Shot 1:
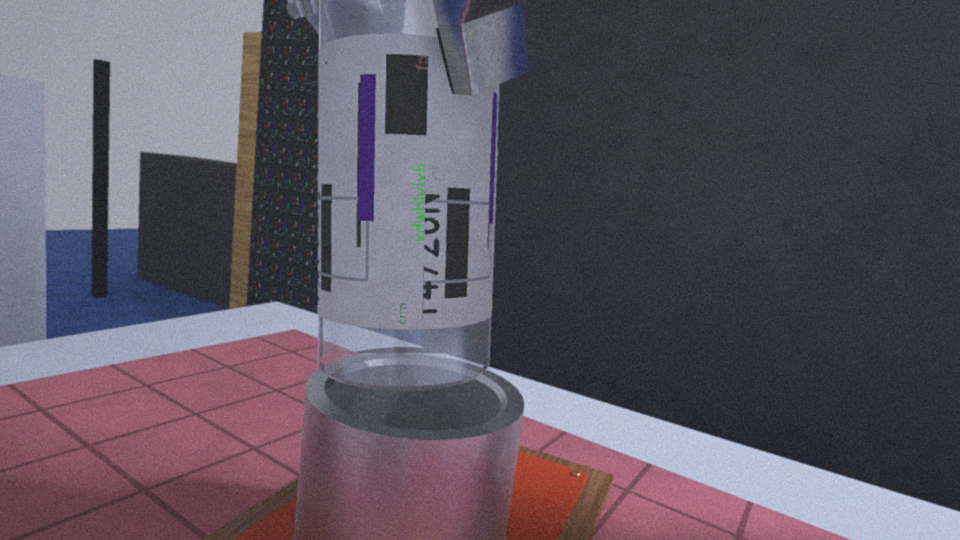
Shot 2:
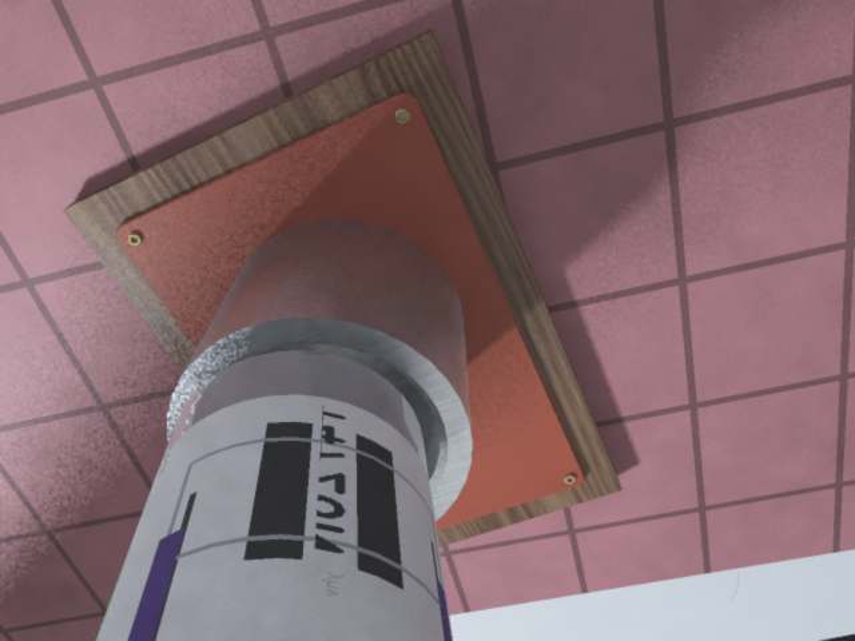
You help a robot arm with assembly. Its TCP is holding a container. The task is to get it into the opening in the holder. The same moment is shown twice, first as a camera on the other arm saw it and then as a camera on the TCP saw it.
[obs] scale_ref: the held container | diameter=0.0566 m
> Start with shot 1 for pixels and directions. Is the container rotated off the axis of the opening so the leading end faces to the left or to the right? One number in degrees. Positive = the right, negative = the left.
4.7
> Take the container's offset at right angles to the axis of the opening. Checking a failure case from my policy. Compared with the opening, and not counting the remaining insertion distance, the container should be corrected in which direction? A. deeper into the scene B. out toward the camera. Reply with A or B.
A
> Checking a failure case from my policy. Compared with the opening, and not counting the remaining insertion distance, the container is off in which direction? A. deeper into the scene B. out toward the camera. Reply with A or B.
B
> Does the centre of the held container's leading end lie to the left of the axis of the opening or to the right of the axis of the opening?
left
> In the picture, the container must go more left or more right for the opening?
More right
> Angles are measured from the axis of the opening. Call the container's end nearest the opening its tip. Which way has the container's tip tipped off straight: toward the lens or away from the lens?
Toward the lens, by 4.0°.
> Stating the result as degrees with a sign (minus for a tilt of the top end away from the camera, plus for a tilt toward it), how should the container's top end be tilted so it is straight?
+4.0°
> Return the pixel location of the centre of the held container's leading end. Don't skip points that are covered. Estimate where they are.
(405, 365)
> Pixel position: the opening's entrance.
(417, 388)
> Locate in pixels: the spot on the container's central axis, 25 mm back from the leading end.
(406, 292)
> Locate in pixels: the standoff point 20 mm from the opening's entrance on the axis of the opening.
(423, 334)
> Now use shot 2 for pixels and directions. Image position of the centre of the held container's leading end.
(301, 451)
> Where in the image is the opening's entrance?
(320, 449)
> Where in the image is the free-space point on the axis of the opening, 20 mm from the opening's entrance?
(307, 507)
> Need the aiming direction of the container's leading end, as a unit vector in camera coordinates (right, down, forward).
[-0.10, -0.47, 0.87]
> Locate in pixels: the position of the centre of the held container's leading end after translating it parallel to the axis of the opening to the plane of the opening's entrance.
(308, 423)
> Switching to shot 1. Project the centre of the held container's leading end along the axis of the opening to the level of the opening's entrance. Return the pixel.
(402, 395)
